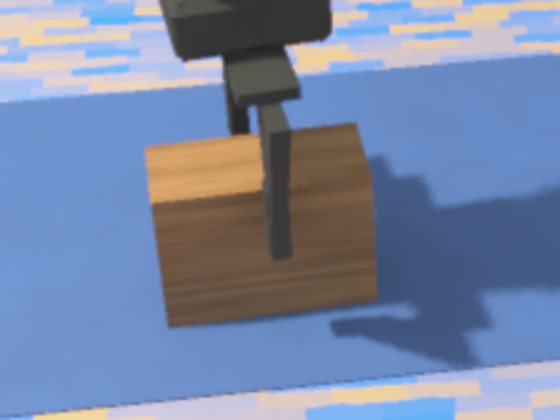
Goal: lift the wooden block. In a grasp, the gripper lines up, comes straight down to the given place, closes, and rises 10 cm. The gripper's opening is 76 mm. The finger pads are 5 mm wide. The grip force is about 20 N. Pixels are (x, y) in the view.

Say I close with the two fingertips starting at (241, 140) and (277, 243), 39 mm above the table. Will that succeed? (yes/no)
yes
